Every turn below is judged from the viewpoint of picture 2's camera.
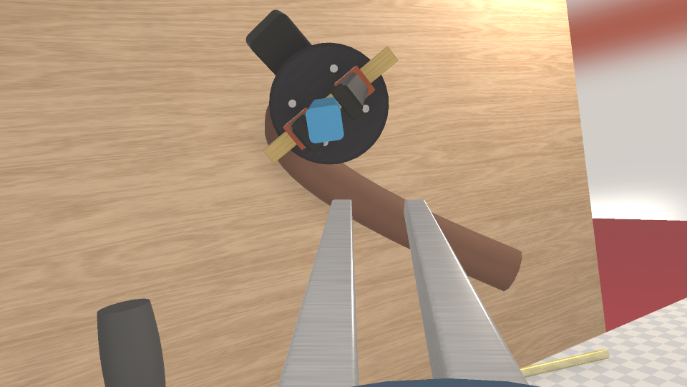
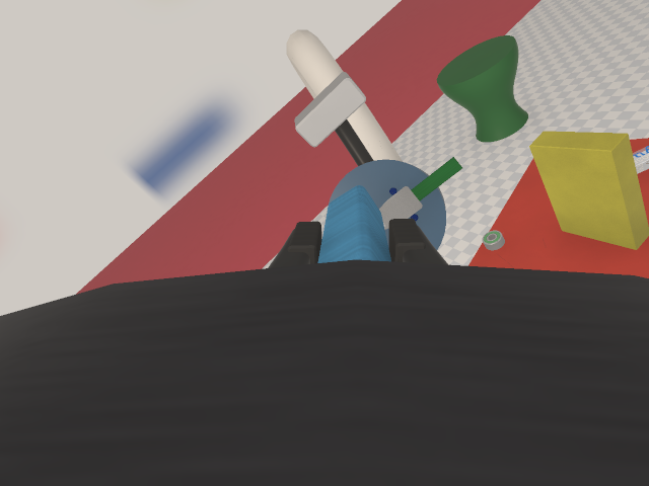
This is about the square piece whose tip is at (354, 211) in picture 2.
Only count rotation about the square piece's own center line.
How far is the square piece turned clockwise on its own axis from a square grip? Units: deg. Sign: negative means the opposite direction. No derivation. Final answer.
-31.0
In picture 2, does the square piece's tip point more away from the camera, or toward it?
away
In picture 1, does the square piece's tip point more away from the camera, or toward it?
toward
